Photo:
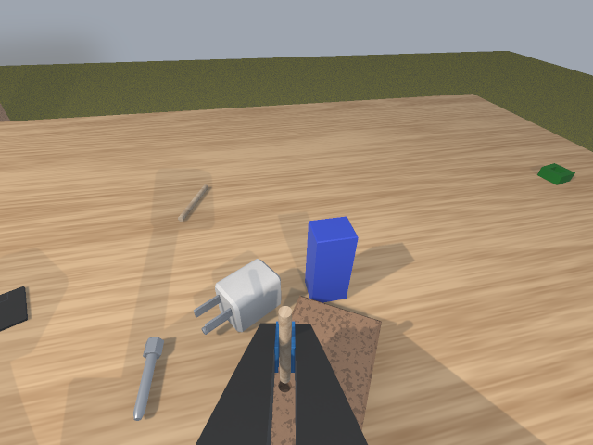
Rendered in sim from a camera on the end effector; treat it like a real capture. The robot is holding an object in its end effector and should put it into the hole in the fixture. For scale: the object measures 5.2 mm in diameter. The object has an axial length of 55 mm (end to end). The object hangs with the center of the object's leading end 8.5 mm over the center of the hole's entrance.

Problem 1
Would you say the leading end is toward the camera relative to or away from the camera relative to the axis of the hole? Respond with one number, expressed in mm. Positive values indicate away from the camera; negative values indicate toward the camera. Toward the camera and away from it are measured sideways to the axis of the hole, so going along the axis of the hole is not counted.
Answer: -0.2

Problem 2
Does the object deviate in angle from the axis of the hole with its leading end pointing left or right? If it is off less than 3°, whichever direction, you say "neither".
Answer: neither
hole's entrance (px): [285, 385]
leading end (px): [285, 377]
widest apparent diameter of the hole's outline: 13 px
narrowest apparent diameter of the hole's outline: 13 px
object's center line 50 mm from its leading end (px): [285, 318]
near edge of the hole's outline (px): [285, 391]
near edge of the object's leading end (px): [285, 383]
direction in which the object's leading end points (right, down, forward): [-0.02, 0.77, 0.63]
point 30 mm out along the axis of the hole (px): [285, 355]
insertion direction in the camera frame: [-0.02, 0.77, 0.63]
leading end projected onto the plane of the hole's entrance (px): [285, 385]
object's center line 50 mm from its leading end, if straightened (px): [285, 318]
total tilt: 0°
